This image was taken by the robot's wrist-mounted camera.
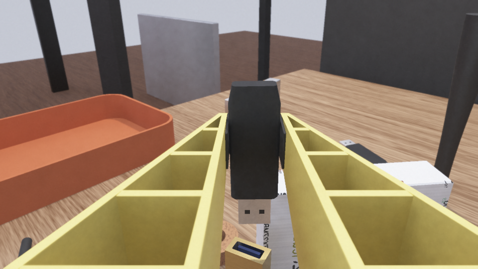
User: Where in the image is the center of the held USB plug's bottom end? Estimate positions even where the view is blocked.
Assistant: [254, 220]
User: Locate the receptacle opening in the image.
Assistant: [248, 249]
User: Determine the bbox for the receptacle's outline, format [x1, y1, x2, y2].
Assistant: [231, 241, 264, 259]
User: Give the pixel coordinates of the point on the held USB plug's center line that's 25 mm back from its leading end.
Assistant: [254, 162]
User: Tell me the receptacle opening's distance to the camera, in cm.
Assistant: 14.1 cm
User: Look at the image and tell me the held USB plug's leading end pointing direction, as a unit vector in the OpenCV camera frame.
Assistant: [0.01, 0.92, 0.40]
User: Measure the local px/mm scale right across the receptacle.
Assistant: 2.5
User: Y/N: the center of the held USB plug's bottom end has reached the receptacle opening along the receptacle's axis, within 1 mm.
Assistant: No
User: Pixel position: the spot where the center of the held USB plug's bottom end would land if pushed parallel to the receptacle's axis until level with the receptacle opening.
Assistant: [253, 249]
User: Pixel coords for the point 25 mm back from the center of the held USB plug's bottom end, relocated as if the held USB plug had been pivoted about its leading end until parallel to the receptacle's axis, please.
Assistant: [255, 162]
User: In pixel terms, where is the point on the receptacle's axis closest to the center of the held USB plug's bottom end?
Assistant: [248, 220]
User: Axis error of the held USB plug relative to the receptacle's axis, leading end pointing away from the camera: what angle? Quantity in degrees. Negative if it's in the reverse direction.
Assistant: 0
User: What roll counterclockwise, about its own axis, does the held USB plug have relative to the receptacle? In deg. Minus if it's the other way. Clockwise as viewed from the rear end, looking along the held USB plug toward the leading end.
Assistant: 27
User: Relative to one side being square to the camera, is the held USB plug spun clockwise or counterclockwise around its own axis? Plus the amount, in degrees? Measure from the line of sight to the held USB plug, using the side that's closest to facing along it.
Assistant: 2° counterclockwise
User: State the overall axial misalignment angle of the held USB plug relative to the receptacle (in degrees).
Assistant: 1
